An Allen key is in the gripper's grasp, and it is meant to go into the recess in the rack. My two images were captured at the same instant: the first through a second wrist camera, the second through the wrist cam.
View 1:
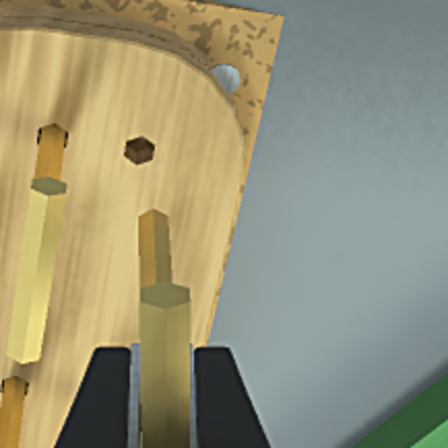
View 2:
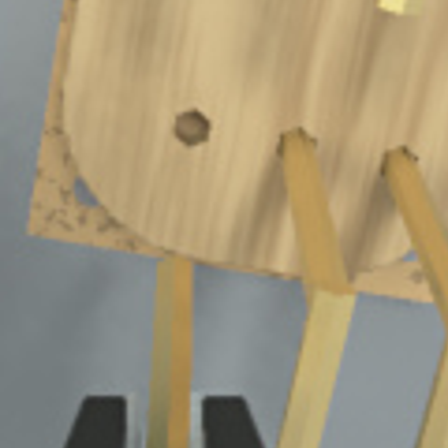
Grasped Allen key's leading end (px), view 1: [153, 223]
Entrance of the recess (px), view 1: [139, 150]
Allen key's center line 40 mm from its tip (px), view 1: [160, 410]
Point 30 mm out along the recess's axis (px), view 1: [142, 258]
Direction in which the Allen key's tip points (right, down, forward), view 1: [-0.02, -0.32, 0.95]
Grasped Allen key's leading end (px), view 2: [175, 270]
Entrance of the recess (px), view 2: [192, 128]
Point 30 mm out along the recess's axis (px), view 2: [189, 211]
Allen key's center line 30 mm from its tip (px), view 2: [168, 440]
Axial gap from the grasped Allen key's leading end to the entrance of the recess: 31 mm
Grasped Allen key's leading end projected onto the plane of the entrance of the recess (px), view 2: [180, 174]
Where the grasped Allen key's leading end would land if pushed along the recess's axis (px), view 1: [148, 114]
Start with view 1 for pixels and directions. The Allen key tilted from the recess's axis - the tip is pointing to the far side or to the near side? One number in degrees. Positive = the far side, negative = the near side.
6
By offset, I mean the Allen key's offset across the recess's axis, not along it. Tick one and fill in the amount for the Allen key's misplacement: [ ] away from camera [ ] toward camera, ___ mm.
Toward camera, 6 mm
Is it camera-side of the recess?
Yes.
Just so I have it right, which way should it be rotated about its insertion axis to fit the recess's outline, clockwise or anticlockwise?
Clockwise
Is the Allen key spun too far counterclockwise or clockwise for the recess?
Counterclockwise
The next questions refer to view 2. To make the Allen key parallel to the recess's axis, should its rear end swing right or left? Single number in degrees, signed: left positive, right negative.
0
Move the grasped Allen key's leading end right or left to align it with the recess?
Right
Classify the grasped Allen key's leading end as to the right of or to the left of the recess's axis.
Left
